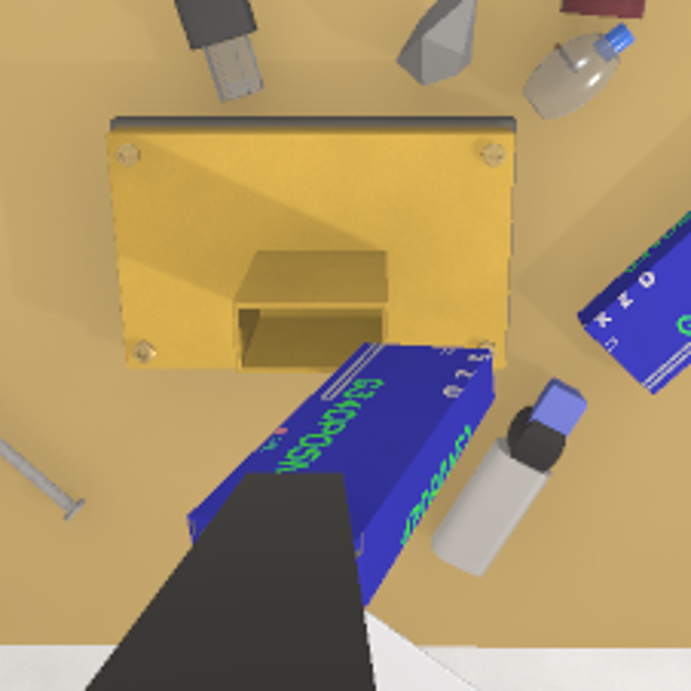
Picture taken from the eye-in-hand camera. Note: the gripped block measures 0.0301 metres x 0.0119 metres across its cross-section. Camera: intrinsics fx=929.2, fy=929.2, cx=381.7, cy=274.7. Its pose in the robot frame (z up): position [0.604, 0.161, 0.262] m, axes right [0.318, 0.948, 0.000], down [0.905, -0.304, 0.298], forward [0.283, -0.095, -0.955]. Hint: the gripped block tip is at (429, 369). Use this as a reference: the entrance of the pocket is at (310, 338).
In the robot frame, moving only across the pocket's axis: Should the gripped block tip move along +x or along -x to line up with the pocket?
-x
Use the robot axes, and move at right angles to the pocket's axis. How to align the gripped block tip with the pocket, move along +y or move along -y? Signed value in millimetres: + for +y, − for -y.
-24
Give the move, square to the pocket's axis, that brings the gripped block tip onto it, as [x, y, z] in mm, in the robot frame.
[-13.8, -24.0, 0.0]
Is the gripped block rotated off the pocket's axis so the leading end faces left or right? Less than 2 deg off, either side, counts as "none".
right
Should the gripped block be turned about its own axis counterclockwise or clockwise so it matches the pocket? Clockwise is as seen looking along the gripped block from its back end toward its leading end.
clockwise
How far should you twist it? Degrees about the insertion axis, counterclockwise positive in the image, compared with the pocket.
-6
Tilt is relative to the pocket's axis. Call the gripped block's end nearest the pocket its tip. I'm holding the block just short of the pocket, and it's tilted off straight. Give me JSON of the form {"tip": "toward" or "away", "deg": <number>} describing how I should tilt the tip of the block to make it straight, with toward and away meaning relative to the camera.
{"tip": "away", "deg": 3}
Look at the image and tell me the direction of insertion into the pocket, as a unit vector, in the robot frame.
[0.00, 0.00, -1.00]
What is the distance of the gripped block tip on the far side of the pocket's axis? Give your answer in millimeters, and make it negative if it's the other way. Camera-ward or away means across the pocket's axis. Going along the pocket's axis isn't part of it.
4
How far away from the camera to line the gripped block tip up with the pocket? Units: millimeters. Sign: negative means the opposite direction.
-4
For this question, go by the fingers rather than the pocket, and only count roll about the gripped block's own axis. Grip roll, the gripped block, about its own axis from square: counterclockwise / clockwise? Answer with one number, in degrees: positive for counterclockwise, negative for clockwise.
6
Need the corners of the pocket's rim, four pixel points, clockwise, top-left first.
(238, 308), (382, 308), (382, 367), (241, 367)
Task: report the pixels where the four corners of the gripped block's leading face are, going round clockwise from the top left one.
(365, 342), (491, 348), (495, 398), (371, 389)
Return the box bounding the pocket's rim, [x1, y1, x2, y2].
[238, 308, 382, 367]
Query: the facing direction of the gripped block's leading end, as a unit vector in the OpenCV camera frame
[0.37, -0.31, 0.87]
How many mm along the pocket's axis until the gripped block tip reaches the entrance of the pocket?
6 mm
